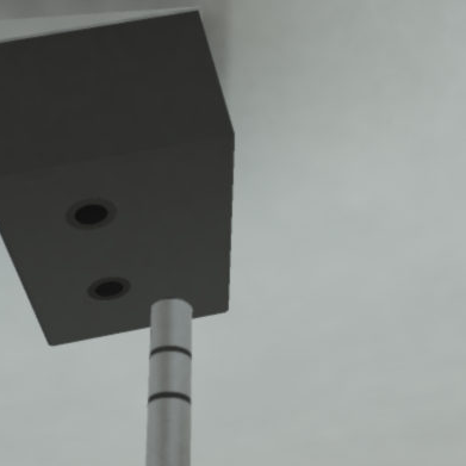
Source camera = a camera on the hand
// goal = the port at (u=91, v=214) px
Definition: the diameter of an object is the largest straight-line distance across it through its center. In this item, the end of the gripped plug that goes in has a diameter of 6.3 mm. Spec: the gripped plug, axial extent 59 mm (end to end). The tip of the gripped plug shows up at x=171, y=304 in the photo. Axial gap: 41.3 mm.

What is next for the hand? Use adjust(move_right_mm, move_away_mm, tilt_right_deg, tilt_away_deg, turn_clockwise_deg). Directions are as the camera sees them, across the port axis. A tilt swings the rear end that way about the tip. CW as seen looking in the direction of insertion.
adjust(-10.9, 30.2, 12, 4, 0)
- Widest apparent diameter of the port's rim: 34 px
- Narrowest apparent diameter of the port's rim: 20 px
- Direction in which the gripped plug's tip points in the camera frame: [0.00, -0.88, 0.47]
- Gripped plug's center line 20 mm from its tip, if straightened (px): x=198, y=423
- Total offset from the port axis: 32.1 mm
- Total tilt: 12.6°
